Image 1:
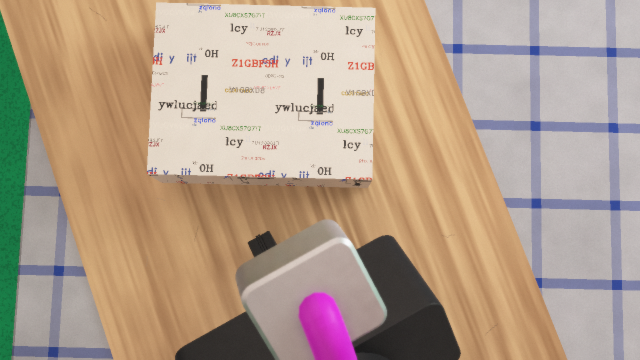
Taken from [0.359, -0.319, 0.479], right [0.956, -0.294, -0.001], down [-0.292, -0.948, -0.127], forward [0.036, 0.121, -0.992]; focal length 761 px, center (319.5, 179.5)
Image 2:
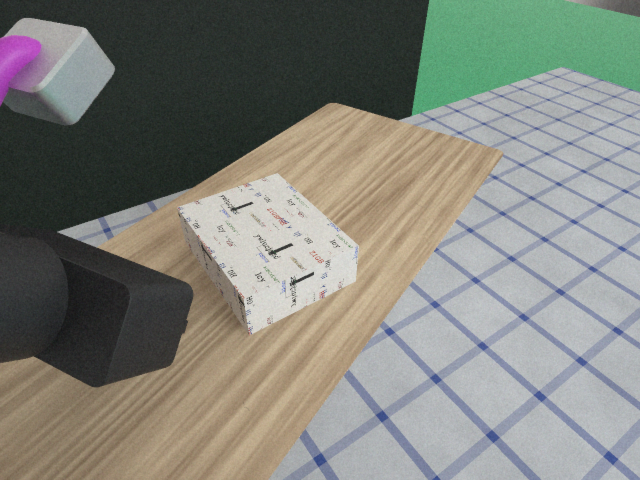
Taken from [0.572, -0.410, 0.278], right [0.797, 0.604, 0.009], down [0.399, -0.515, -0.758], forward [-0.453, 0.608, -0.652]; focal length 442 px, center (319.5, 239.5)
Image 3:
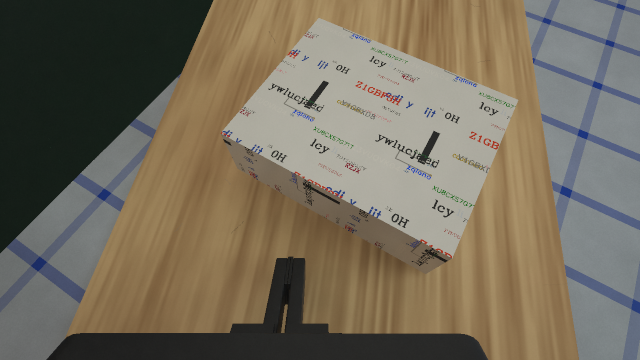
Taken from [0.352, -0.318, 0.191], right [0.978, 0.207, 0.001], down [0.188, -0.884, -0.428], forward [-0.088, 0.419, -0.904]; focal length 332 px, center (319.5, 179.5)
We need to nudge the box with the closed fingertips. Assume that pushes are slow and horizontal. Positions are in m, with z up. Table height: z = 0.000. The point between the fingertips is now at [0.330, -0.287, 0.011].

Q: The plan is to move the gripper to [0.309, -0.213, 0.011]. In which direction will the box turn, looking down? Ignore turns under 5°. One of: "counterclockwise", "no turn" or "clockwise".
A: clockwise

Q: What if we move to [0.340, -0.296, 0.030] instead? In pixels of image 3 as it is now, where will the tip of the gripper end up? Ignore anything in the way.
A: [304, 282]

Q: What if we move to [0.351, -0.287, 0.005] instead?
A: [329, 276]
